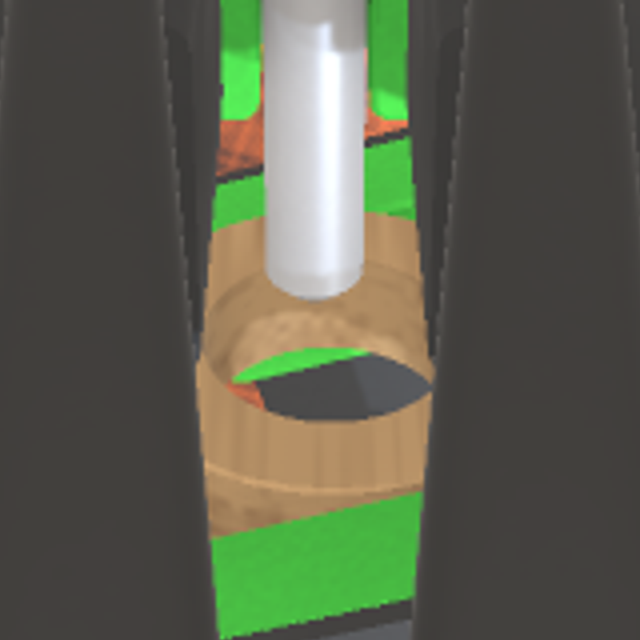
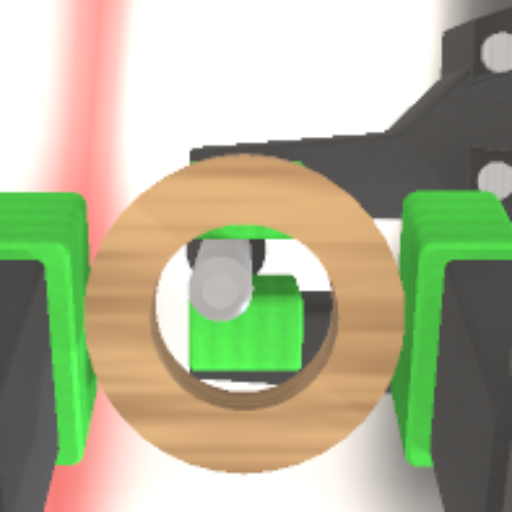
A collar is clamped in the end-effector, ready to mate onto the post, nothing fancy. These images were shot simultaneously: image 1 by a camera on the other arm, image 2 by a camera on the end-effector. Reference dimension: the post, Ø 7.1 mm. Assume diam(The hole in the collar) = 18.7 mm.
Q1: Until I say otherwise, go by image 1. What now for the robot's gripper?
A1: It's lined up and straight, so guide it straight on.
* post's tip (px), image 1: (314, 285)
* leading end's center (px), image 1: (330, 334)
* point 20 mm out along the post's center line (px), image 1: (314, 491)
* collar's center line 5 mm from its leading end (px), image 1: (330, 388)
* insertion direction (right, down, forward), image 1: [0.00, -0.89, -0.45]
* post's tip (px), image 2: (220, 291)
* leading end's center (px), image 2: (243, 305)
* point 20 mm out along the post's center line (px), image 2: (215, 321)
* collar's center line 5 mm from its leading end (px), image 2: (243, 312)
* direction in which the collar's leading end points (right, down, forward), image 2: [0.03, -0.19, 0.98]
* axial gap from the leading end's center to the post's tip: 2 mm
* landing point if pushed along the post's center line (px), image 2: (243, 302)
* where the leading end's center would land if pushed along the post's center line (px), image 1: (330, 307)

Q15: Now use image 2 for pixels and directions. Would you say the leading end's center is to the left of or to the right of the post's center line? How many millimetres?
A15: right, 3 mm

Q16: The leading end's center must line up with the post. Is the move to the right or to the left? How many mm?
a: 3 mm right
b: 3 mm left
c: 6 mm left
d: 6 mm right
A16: b
